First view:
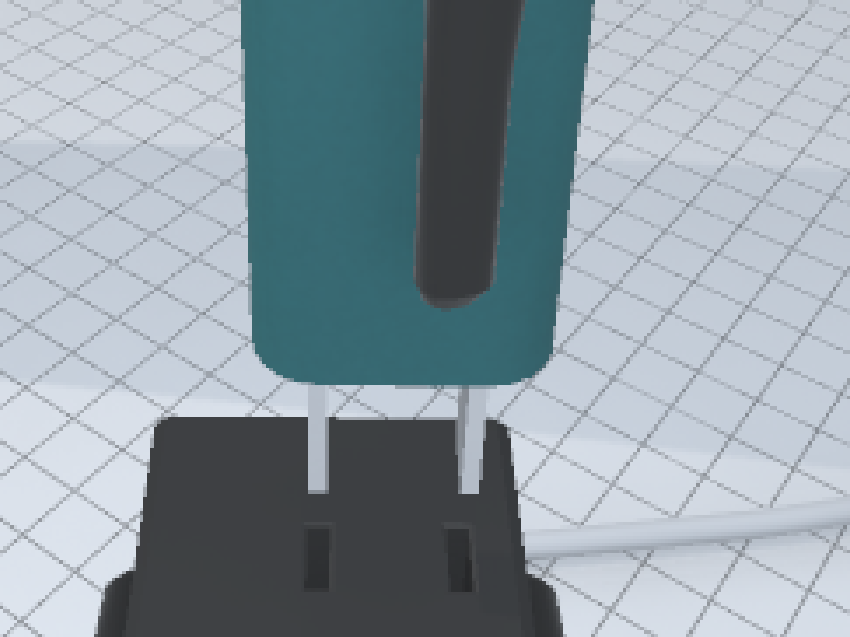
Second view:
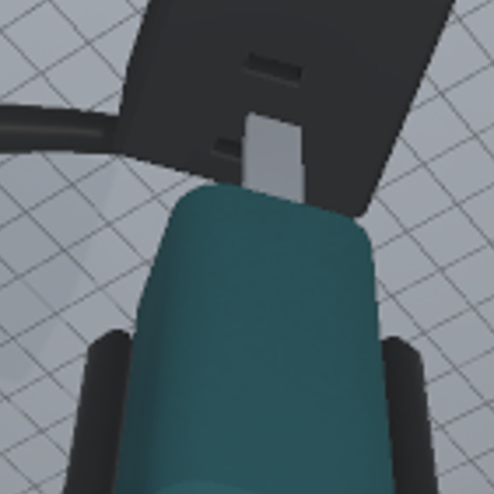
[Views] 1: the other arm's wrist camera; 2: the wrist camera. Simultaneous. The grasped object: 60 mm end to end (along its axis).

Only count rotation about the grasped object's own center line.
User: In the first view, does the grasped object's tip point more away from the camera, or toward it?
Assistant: away
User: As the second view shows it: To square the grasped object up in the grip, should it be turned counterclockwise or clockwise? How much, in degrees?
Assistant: counterclockwise, 17°
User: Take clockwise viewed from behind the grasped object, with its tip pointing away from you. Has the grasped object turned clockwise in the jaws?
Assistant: yes
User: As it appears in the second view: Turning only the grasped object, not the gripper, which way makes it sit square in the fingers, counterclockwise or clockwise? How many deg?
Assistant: counterclockwise, 17°
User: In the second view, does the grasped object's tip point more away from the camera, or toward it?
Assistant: away
